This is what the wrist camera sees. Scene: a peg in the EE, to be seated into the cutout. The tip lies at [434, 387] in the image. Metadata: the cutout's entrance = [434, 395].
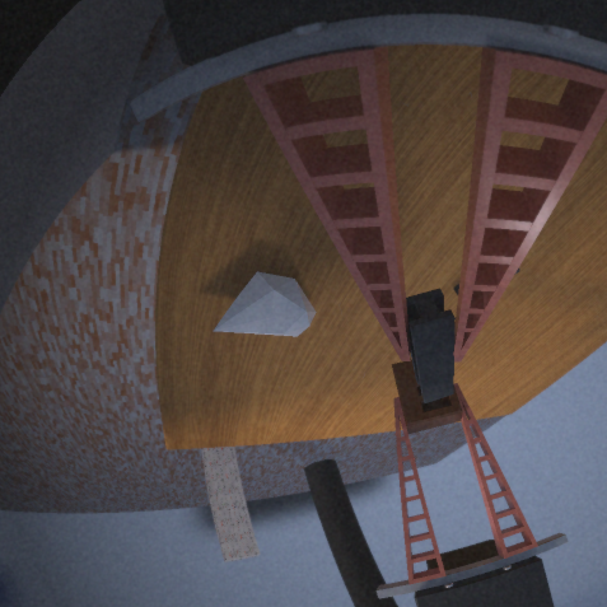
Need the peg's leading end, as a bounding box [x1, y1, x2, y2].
[419, 373, 449, 401]
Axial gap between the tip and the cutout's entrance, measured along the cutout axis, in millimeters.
28.9 mm
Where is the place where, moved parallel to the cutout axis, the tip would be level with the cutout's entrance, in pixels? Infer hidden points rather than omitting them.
[434, 408]
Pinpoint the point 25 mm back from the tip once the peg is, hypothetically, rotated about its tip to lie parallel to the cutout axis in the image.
[434, 361]
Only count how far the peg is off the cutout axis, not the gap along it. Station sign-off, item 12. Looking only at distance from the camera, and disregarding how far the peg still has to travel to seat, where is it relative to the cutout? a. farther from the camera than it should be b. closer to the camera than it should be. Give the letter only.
b
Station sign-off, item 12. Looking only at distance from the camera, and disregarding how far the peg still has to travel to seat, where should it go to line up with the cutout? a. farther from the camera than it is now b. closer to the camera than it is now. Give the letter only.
a
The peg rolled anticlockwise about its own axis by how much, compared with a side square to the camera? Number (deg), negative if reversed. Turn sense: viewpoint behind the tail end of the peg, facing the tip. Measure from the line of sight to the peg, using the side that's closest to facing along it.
14.3
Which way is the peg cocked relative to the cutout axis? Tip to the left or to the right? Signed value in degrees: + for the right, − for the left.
2.1
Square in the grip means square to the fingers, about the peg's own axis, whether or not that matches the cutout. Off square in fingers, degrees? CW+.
-19.4°
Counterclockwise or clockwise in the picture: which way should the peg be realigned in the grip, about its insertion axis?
clockwise
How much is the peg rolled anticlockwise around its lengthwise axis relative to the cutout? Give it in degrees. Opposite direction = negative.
4.0
